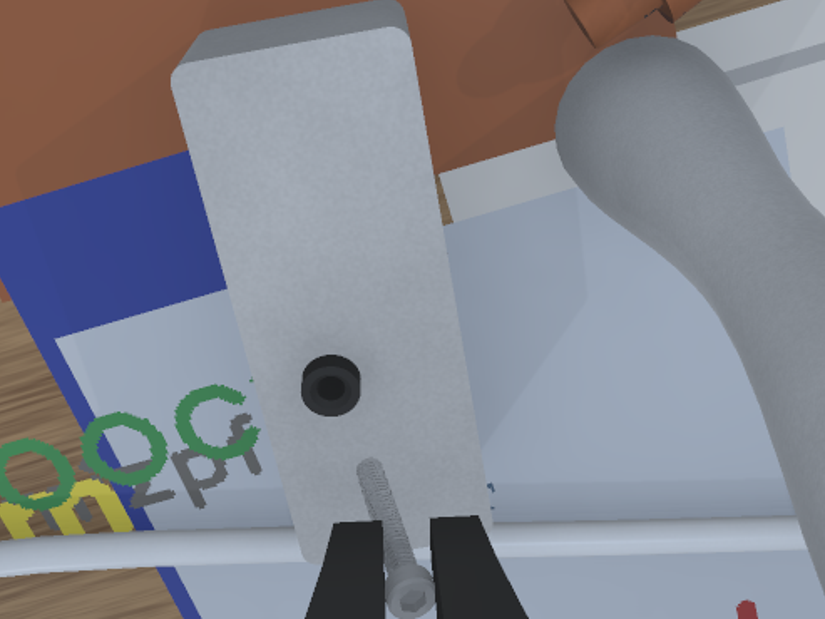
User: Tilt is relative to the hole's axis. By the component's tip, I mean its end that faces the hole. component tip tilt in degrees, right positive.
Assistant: -11
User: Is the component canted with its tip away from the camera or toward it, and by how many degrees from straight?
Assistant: Tip away from the camera, 3°
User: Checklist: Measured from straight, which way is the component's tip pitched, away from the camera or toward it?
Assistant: The tip is pitched 3° away from the camera.
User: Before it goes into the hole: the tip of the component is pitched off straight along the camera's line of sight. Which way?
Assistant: Away from the lens
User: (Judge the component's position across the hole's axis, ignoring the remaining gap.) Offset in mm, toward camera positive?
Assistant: -8.7 mm
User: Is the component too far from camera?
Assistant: Yes
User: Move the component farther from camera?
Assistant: No
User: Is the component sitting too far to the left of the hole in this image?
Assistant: No
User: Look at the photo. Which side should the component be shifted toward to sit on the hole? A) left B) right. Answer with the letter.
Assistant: A
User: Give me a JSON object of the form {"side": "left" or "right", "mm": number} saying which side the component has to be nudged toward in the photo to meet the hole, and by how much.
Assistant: {"side": "left", "mm": 5.8}
